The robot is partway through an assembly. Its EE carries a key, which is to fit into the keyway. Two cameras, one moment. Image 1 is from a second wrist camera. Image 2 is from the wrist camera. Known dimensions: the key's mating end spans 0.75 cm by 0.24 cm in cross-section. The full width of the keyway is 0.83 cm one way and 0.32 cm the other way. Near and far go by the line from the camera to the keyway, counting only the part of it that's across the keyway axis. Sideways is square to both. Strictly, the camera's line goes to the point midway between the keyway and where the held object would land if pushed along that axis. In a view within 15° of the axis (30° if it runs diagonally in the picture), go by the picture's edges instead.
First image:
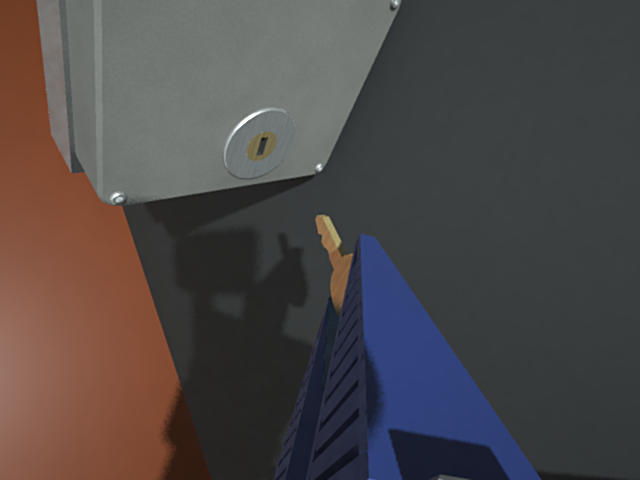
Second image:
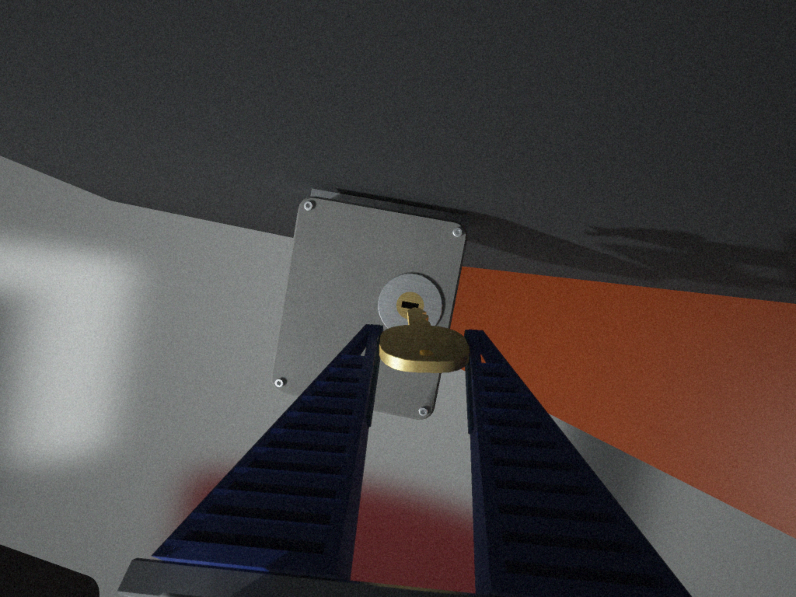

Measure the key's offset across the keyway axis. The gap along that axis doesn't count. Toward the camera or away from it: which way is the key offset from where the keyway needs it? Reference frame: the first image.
Away
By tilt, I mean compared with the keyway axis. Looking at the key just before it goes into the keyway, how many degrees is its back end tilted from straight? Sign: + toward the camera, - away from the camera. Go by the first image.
+6°
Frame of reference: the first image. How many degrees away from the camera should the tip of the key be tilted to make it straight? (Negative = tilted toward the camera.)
-6°
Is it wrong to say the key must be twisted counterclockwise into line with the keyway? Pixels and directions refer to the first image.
Yes
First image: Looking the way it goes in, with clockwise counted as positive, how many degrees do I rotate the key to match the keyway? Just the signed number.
+8
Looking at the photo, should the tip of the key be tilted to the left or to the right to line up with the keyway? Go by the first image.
To the left.
